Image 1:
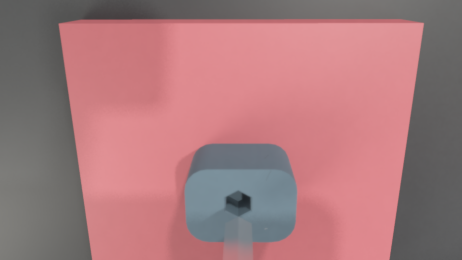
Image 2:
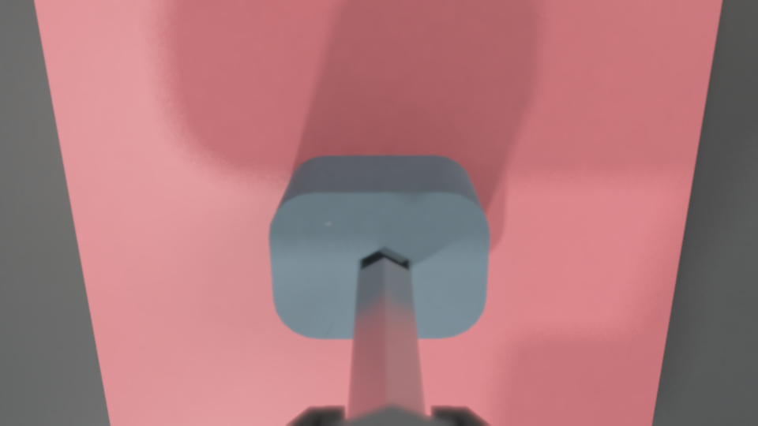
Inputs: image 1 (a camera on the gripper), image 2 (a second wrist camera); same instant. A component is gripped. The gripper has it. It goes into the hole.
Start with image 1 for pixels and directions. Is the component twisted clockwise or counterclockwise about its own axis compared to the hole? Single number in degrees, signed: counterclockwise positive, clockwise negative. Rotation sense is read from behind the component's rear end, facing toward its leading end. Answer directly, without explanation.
-0.1
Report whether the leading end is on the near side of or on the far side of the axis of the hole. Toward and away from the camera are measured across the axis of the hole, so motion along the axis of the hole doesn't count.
Far side
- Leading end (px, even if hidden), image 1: x=238, y=228
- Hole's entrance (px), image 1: x=238, y=204
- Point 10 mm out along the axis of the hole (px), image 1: x=238, y=221
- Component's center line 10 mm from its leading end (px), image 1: x=238, y=249
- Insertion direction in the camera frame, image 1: [0.00, -0.33, 0.94]
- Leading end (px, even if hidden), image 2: x=384, y=284
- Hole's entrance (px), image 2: x=384, y=274
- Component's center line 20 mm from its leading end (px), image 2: x=385, y=358
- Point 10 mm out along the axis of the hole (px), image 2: x=384, y=303
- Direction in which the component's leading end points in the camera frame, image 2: [-0.01, -0.35, 0.94]
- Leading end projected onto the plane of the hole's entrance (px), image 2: x=384, y=258
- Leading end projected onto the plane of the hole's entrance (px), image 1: x=238, y=212
